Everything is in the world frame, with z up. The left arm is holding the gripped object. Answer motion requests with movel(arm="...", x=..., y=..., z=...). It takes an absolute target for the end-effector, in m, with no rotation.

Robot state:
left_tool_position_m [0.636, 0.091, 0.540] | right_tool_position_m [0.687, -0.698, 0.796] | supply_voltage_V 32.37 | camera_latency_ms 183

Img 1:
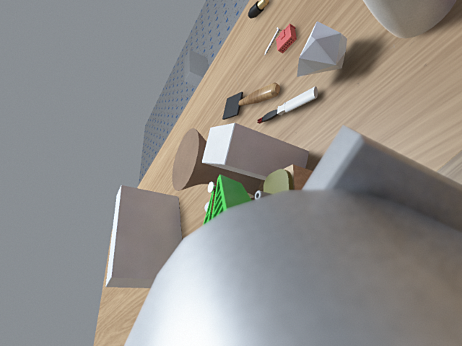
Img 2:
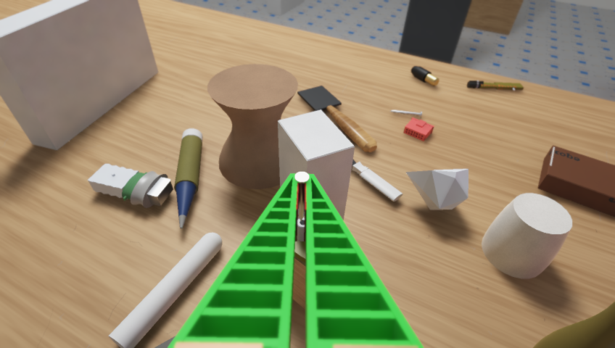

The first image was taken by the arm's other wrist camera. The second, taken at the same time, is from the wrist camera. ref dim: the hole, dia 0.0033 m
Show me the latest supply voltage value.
32.37 V
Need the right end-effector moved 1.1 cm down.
movel(arm="right", x=0.687, y=-0.698, z=0.785)
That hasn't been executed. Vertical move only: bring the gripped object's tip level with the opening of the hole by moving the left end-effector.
movel(arm="left", x=0.636, y=0.091, z=0.538)
